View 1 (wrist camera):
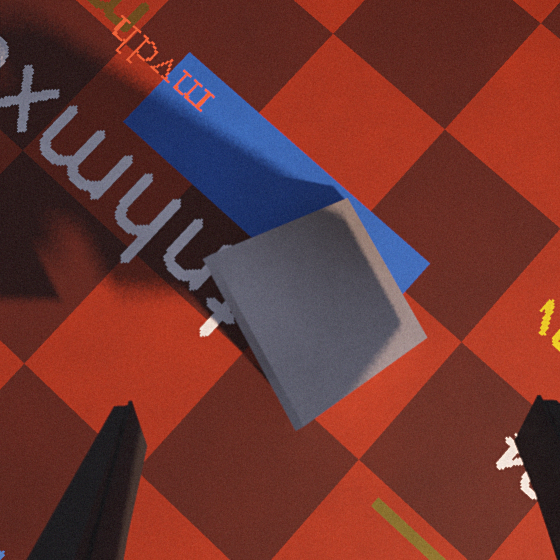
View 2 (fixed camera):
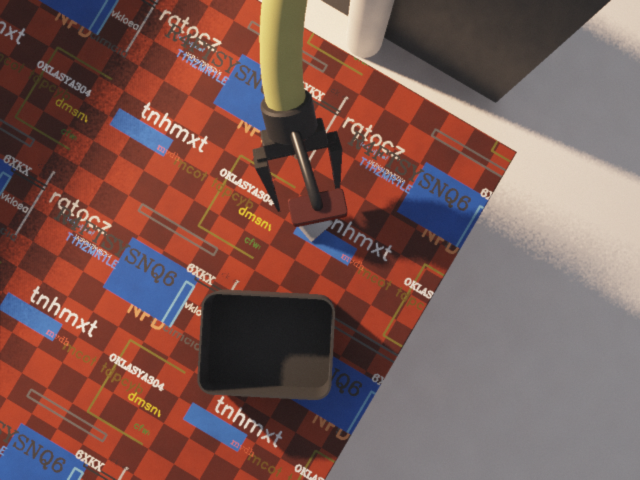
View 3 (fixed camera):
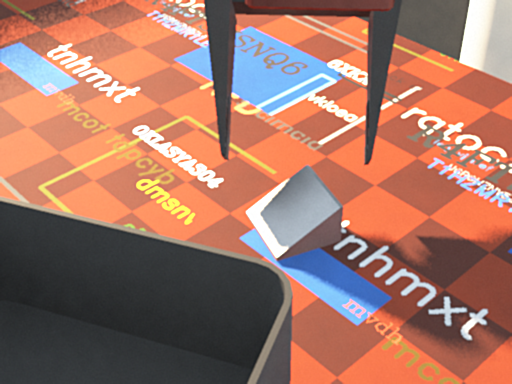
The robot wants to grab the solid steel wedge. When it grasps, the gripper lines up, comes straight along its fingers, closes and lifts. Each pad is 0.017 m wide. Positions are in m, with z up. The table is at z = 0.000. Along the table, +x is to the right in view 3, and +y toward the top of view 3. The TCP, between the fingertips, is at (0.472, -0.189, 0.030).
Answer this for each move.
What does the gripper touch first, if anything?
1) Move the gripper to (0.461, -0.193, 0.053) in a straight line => Nothing
